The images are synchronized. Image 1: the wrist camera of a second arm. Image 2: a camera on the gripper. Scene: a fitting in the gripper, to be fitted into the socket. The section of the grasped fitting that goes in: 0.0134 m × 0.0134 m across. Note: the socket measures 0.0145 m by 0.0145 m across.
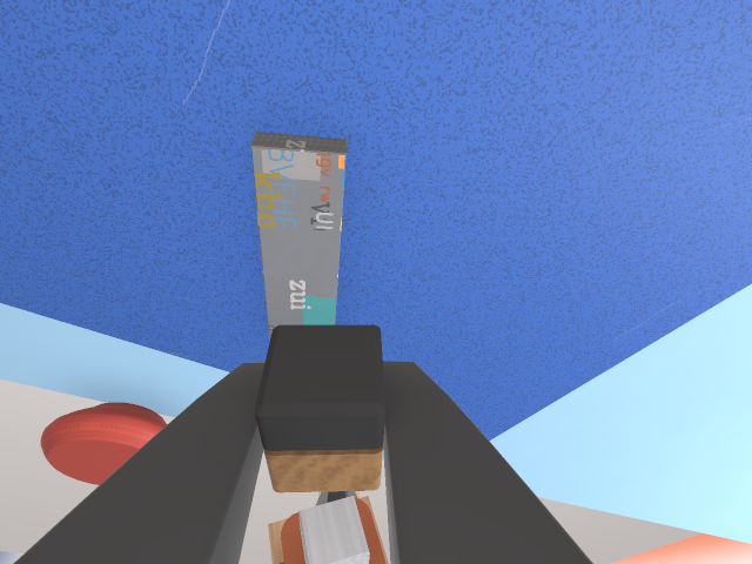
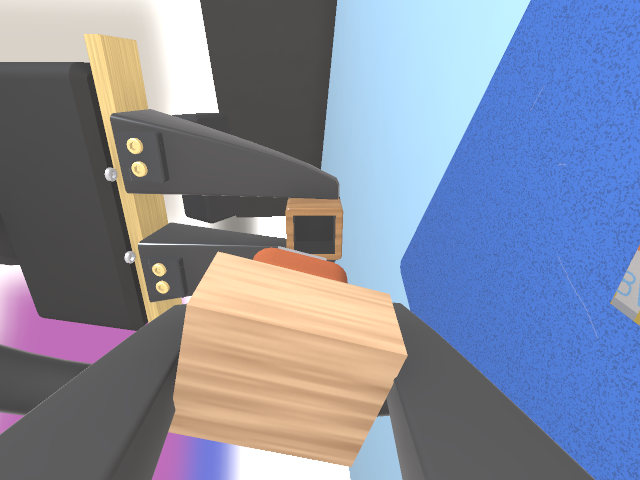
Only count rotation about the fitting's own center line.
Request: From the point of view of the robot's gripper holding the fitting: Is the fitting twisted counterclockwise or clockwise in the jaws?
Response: clockwise
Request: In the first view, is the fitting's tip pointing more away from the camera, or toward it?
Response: toward
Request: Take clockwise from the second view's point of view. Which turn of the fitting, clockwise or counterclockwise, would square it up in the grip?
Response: counterclockwise
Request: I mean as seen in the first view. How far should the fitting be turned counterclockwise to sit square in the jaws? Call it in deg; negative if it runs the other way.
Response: -15
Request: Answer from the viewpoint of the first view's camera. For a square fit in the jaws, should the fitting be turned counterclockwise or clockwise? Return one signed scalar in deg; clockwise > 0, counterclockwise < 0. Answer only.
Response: 15
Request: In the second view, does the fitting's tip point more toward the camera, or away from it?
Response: away
